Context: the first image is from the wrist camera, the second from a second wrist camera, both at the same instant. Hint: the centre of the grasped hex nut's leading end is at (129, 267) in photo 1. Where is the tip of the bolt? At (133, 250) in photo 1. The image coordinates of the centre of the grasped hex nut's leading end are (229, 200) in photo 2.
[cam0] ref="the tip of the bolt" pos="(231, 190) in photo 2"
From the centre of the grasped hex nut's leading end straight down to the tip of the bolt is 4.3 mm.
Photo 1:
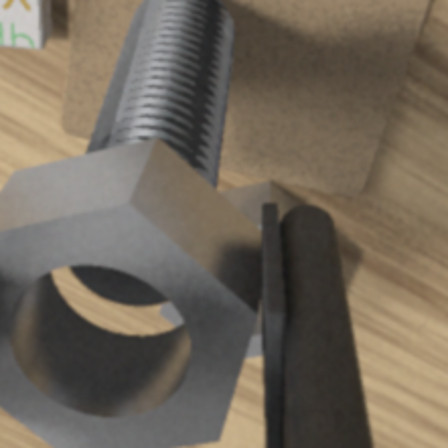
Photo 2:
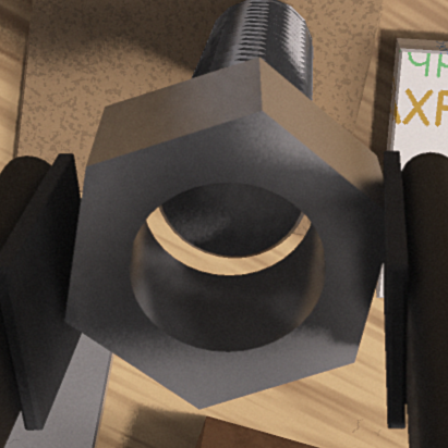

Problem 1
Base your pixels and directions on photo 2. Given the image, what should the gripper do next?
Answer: Swing the grasped hex nut's tail end 5 deg to the left and 3 deg nearer to the camera, pivoting on its leading end. Then slide it straight on.
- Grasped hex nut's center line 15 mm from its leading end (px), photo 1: (108, 322)
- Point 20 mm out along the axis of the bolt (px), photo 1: (115, 331)
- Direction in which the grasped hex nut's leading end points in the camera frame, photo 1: [0.12, -0.51, 0.85]
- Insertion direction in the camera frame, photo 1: [0.05, -0.58, 0.82]
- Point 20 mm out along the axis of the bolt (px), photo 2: (220, 245)
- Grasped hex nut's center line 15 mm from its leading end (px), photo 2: (228, 250)
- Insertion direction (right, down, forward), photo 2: [-0.02, -0.39, 0.92]
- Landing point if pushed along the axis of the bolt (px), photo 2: (232, 189)
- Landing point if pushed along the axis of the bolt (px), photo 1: (133, 250)

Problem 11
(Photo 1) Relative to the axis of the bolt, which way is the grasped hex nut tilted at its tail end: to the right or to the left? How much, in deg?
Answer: 5 deg left
